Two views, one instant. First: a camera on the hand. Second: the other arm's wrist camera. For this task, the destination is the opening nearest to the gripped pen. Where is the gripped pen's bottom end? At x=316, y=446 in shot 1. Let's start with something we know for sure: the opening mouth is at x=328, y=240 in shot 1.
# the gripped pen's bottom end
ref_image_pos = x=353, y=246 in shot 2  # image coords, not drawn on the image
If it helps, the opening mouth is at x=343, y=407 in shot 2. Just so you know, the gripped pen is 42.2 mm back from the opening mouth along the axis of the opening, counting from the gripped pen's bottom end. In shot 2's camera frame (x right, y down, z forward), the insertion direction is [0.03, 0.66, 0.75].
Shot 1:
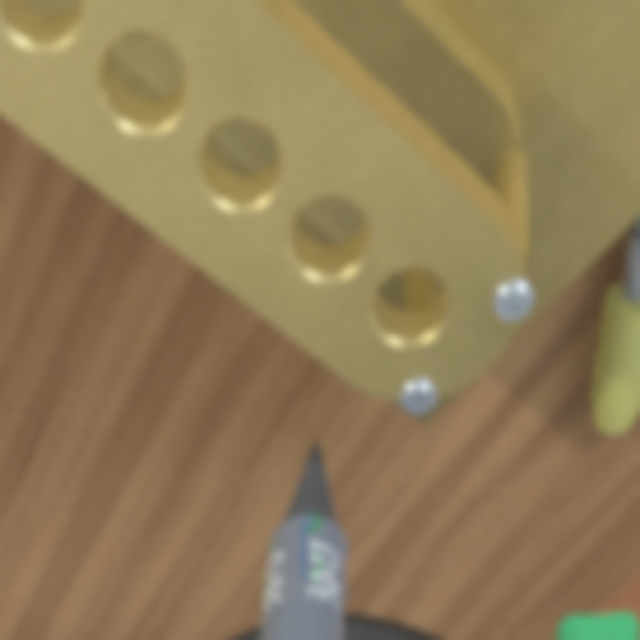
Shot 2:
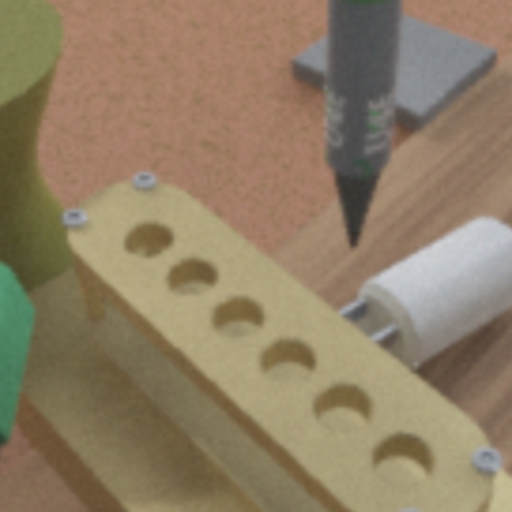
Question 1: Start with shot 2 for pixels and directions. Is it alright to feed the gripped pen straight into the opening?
Yes. It's lined up and straight, so push it straight in.
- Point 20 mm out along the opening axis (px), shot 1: x=322, y=332
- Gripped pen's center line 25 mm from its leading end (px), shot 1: x=305, y=590
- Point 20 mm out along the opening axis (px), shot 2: x=346, y=338
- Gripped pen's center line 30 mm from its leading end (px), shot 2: x=361, y=85
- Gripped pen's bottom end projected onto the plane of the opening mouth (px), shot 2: x=344, y=407
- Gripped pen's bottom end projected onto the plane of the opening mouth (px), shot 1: x=330, y=240
